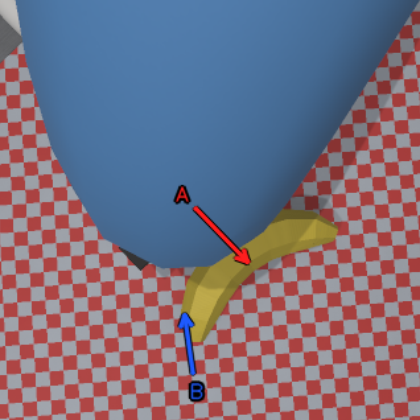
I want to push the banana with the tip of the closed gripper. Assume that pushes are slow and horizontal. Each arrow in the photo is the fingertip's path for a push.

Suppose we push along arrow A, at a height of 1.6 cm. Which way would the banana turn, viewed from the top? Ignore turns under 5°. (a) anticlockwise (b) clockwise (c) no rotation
c
